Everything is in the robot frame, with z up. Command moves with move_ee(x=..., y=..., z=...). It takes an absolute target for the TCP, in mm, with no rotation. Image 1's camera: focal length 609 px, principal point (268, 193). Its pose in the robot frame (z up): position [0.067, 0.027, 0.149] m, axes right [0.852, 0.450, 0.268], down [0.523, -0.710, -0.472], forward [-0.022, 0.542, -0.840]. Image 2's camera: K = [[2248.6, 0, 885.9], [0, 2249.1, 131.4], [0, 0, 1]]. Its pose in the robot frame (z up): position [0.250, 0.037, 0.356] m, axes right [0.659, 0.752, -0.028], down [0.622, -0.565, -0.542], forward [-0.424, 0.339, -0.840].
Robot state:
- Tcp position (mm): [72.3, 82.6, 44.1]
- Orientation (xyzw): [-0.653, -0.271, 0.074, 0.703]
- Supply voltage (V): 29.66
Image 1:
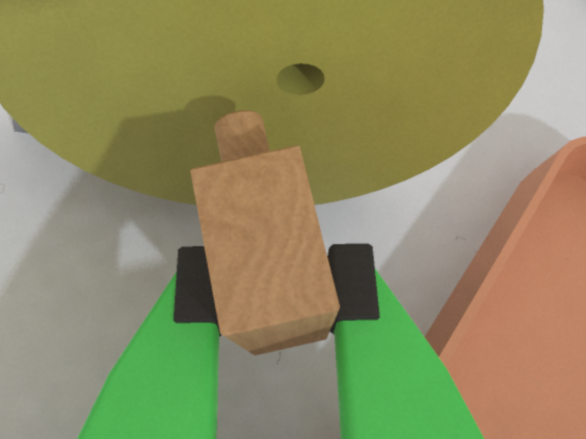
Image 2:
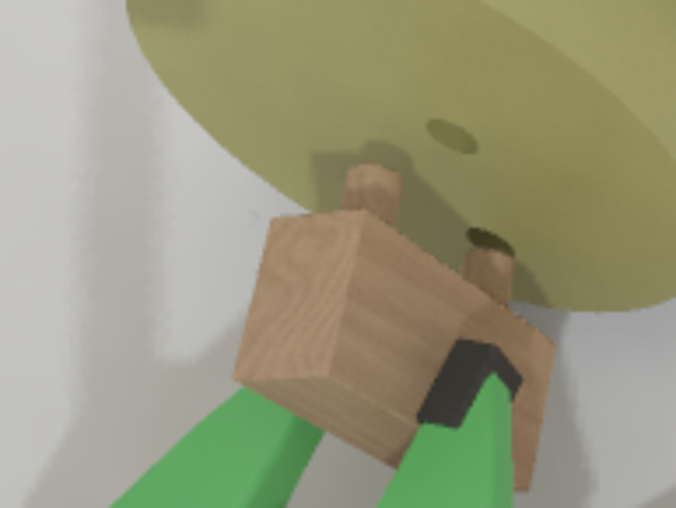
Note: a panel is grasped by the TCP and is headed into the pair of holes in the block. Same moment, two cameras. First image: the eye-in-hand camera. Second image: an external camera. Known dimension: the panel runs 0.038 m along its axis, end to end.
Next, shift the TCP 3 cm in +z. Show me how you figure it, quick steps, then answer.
Now at [72.3, 82.6, 44.1]
Move by [0.0, 0.0, 30.0]
x: 72.3 + 0.0 = 72.3
y: 82.6 + 0.0 = 82.6
z: 44.1 + 30.0 = 74.1
Final answer: move_ee(x=72.3, y=82.6, z=74.1)

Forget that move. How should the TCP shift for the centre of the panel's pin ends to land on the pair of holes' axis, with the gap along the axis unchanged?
move_ee(x=76.8, y=85.1, z=47.7)
